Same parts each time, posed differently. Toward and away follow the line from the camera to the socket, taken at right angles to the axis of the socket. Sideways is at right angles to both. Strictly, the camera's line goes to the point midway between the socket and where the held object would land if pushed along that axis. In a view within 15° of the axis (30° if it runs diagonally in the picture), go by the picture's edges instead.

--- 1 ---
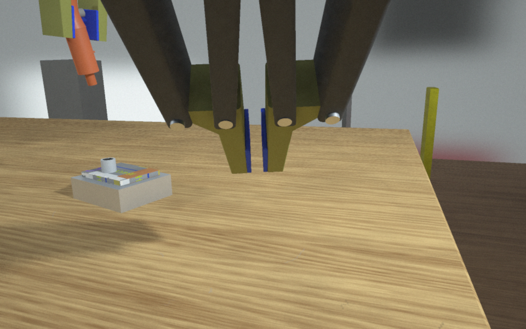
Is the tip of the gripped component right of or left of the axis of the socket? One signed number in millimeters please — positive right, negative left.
-4
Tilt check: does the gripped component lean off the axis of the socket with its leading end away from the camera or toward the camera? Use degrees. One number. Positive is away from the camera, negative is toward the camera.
+9.1
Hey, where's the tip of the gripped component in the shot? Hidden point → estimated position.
(92,84)

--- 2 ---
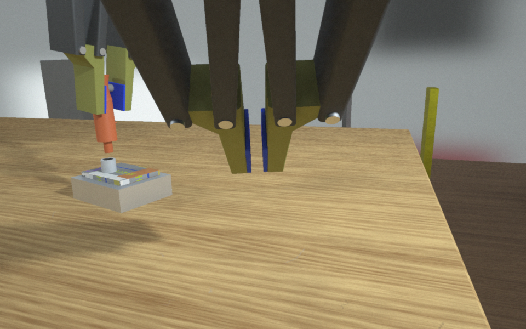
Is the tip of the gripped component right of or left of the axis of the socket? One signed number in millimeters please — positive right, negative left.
+1
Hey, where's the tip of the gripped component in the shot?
(109,152)

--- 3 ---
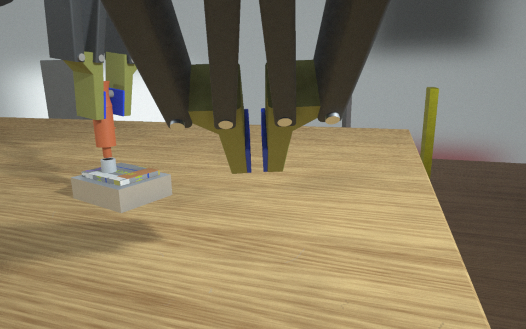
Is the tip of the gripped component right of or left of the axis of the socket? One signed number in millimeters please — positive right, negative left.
0
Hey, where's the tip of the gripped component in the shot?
(107,157)

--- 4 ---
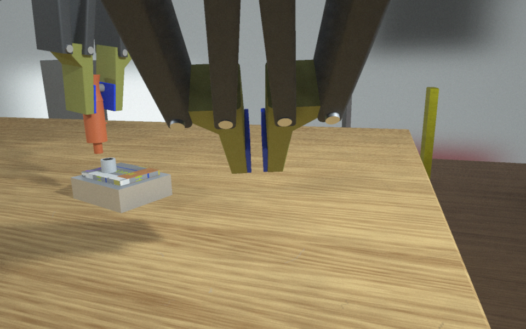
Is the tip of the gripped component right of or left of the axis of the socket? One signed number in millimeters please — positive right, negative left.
-6
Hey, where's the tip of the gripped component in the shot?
(98,153)

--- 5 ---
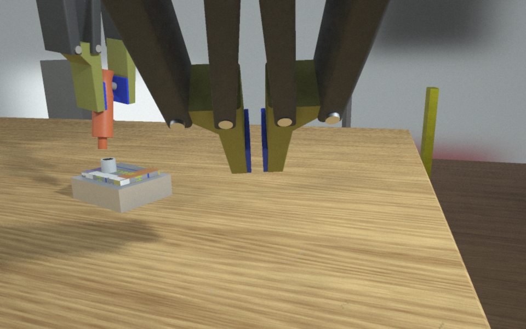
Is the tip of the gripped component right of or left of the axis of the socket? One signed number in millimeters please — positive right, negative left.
-3
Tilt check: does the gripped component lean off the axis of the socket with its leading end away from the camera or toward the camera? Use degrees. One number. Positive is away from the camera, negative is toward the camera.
-9.9
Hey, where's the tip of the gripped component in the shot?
(102,149)
